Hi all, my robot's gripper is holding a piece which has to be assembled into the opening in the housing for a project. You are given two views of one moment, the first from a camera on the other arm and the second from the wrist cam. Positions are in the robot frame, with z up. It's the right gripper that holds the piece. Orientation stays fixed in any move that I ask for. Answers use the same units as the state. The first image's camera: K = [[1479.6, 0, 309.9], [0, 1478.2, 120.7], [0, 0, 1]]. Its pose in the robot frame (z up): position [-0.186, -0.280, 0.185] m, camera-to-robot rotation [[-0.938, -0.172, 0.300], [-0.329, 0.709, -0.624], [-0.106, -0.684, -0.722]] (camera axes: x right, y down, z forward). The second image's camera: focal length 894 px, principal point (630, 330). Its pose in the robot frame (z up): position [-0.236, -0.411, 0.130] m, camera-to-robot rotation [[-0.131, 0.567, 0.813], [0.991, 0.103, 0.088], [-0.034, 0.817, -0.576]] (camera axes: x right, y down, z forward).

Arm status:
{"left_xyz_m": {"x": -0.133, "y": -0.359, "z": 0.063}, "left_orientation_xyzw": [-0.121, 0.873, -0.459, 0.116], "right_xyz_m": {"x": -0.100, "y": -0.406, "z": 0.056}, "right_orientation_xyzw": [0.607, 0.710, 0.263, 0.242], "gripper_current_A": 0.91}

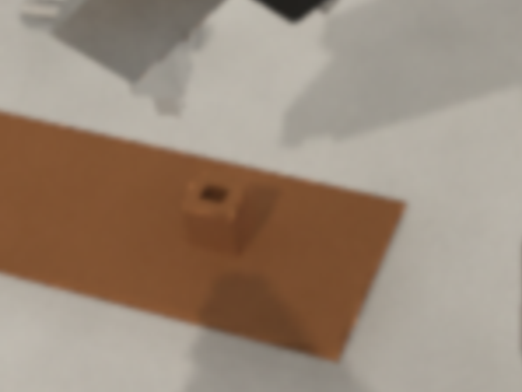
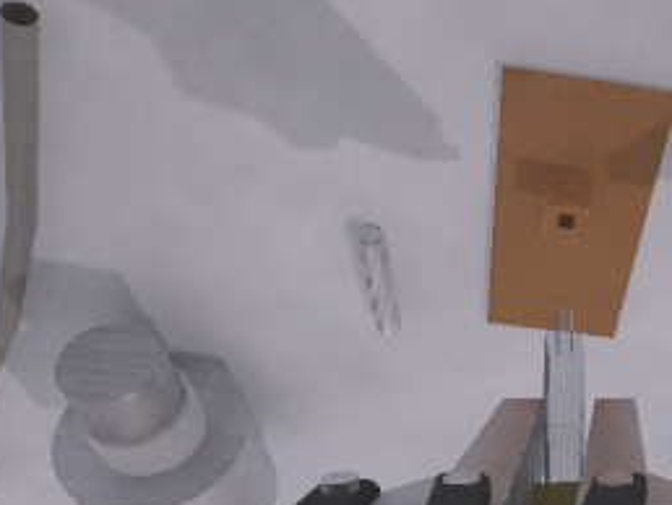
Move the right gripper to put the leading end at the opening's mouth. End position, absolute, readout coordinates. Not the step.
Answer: {"x": -0.103, "y": -0.407, "z": 0.036}

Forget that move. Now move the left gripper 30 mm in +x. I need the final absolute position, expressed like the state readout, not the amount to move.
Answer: {"x": -0.103, "y": -0.359, "z": 0.063}
